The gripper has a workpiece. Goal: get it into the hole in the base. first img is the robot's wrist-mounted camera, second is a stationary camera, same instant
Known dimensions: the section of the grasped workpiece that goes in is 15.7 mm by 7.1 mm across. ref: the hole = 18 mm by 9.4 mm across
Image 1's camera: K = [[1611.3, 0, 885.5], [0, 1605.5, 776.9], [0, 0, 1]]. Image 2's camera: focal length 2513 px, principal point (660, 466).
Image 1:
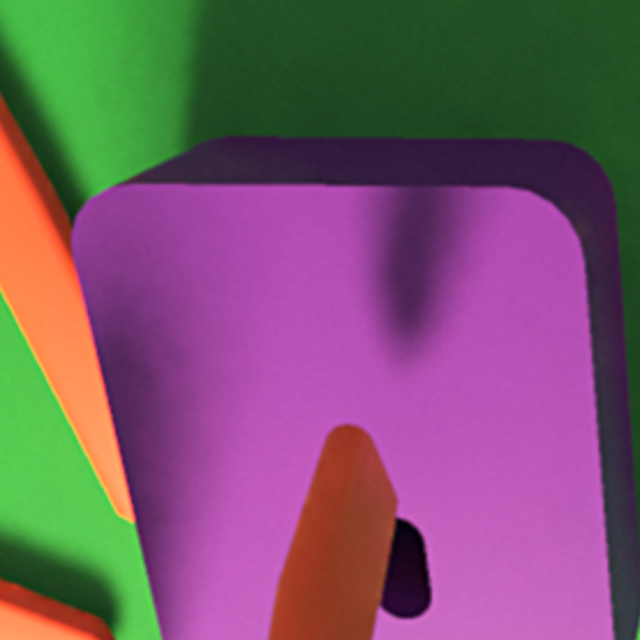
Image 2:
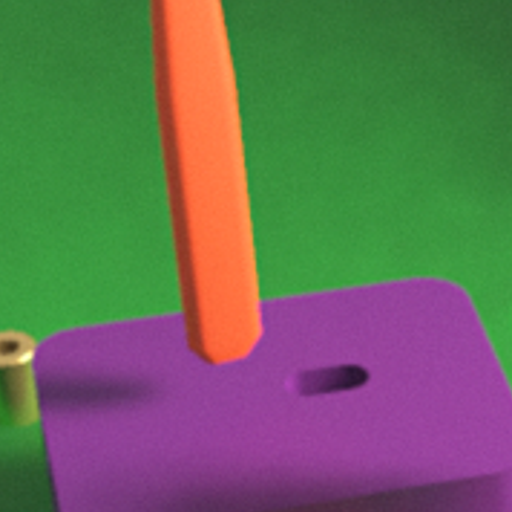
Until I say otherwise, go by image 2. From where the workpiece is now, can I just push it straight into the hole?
No. Swing the workpiece's back end 9° towards the camera, pivoting on its leading end. Turn it 14° clockwise, as seen from its back end. Move the workpiece 20.6 mm right and 3.2 mm away from the camera. Then push it straight in.
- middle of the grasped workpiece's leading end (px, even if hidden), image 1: (363, 465)
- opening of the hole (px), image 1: (399, 568)
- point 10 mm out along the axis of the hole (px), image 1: (385, 593)
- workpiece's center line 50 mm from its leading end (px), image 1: (330, 596)
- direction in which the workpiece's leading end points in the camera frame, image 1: [-0.19, -0.49, 0.85]
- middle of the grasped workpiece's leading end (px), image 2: (225, 356)
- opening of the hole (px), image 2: (327, 380)
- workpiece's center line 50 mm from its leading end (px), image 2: (198, 128)
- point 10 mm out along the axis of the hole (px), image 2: (325, 340)
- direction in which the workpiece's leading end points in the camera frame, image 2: [0.02, 0.88, 0.48]
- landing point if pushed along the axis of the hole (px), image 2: (229, 396)
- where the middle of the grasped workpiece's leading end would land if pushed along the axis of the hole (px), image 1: (379, 444)
